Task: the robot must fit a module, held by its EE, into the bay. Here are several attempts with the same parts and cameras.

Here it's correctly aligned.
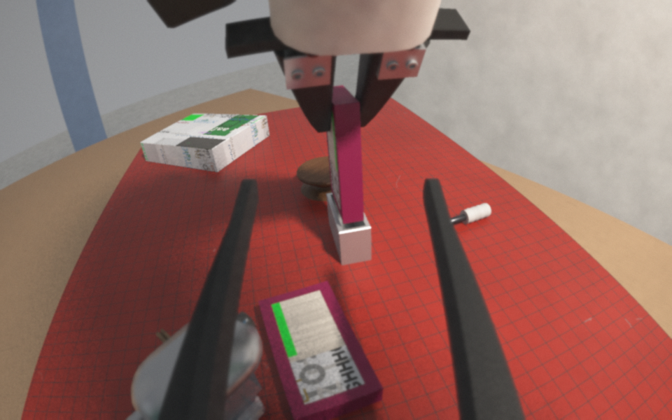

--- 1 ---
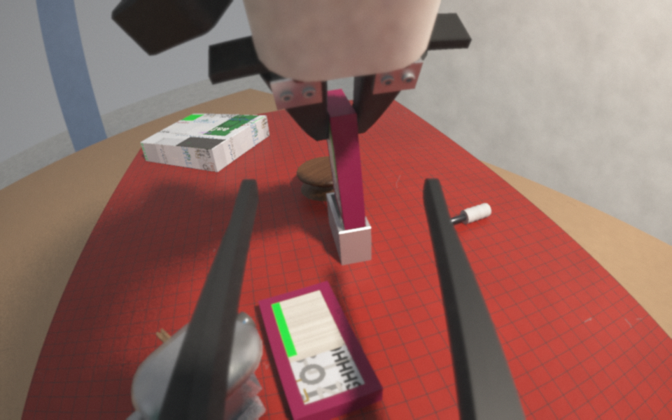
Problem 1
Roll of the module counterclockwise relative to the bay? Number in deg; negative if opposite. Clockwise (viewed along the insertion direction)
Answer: -2

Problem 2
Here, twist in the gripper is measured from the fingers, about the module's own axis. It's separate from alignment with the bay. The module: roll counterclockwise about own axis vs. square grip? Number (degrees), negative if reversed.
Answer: 0

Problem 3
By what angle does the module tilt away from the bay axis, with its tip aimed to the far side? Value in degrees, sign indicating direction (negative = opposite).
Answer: 4

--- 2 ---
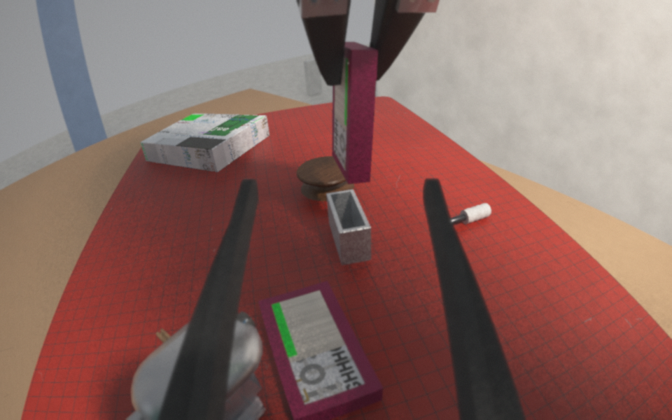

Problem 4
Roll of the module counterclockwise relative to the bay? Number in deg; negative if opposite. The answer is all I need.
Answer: 3

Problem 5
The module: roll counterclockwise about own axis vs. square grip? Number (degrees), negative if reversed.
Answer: 0

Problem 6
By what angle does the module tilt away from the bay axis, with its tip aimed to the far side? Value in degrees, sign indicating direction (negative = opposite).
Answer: -1

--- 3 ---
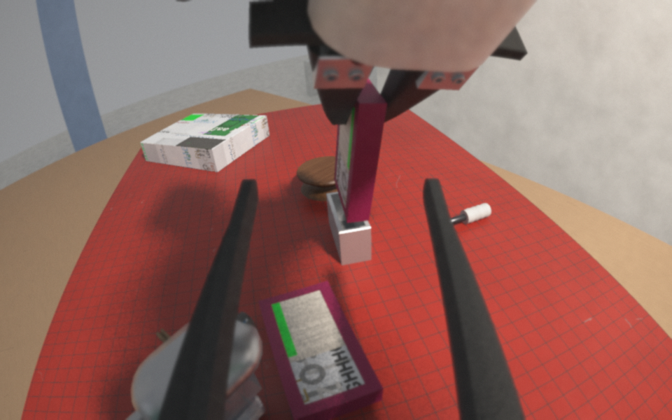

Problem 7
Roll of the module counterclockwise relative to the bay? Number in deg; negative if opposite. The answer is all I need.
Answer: 0

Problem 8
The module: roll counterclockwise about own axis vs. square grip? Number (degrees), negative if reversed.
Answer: 0

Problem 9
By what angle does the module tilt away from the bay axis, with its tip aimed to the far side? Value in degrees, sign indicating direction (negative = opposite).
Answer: 8

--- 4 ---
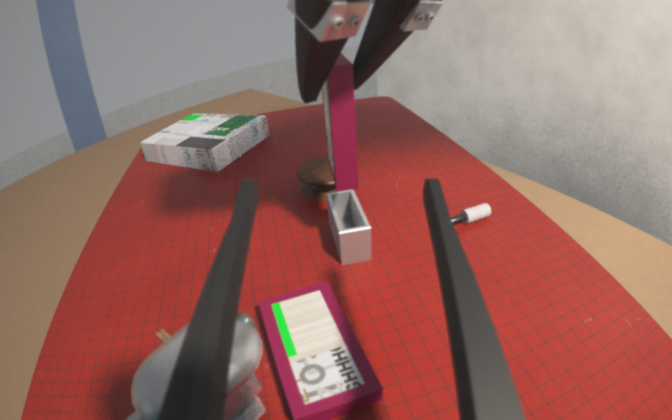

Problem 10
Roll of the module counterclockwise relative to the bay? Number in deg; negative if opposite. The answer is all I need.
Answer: -2

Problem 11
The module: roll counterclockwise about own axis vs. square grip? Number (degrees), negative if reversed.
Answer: -31

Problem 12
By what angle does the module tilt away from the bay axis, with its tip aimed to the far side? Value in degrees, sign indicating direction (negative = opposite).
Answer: 2

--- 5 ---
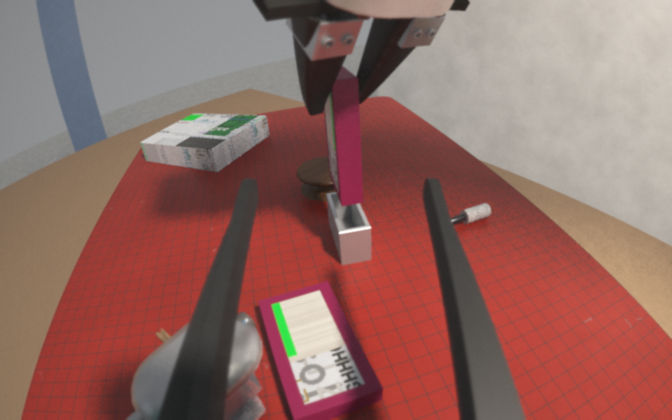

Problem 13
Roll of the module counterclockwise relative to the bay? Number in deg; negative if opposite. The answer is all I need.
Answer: 0

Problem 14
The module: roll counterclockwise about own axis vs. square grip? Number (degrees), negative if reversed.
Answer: -20

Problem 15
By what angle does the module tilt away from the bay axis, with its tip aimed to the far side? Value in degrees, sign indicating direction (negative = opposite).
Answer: 0

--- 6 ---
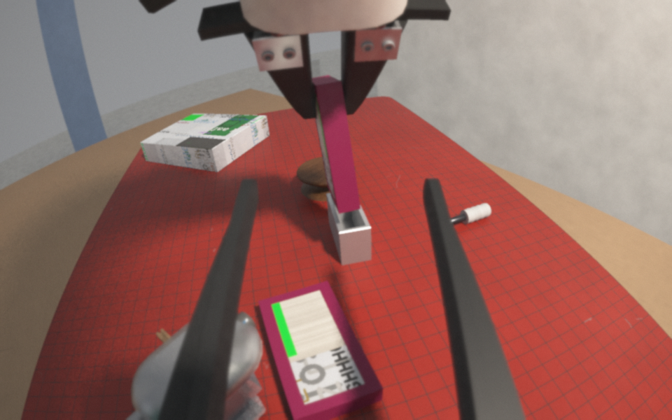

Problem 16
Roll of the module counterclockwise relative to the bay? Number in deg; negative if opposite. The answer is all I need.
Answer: 0

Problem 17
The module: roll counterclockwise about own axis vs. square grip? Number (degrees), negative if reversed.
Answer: 5

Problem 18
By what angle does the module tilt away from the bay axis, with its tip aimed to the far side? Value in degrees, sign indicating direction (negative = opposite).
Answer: -6
